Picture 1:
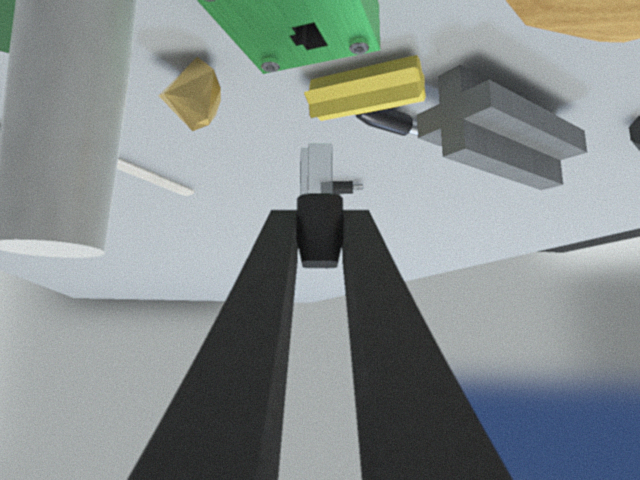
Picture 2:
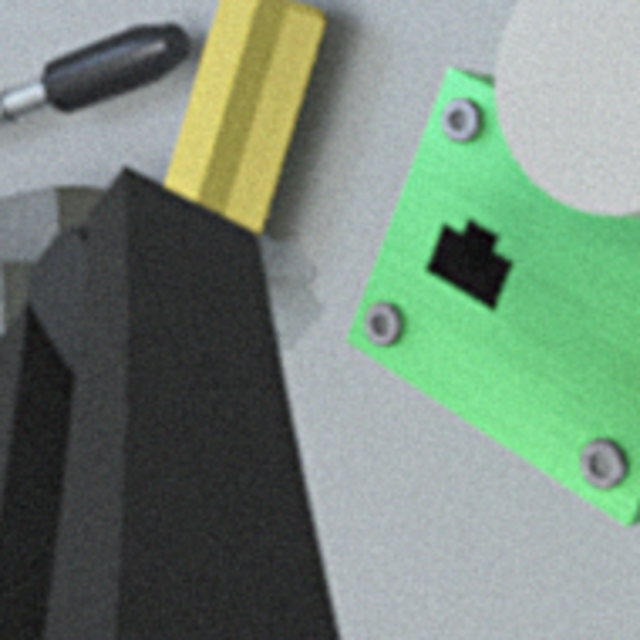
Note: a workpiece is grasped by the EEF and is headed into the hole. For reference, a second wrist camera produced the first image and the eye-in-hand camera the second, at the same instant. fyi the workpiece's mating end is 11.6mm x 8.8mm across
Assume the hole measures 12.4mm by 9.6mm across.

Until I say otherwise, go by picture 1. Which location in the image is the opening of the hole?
(310, 36)

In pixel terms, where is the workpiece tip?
(320, 150)

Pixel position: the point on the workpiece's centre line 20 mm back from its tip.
(320, 219)

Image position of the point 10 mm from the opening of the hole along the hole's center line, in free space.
(310, 66)

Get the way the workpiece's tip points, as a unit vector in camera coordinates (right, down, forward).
[0.00, -0.97, 0.22]

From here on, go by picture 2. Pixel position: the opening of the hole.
(468, 266)

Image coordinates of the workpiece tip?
(281, 292)

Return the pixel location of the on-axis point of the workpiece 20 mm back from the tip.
(161, 297)

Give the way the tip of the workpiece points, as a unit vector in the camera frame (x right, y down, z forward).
[0.62, 0.10, 0.78]

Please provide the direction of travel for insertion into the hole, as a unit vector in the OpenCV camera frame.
[0.63, 0.10, 0.77]

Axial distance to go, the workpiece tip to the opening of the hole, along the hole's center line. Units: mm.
36.8 mm

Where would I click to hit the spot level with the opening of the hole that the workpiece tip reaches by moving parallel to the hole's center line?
(459, 287)

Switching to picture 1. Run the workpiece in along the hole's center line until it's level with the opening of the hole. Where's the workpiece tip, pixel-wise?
(320, 35)

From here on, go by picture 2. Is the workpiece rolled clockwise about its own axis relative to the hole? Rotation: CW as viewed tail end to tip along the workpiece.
Yes

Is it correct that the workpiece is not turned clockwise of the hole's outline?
No

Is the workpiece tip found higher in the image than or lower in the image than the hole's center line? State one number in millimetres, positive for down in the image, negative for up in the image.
2.7

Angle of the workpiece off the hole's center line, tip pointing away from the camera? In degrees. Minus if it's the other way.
1

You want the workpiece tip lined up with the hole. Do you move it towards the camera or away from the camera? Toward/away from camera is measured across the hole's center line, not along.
Towards

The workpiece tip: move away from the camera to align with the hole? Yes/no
No
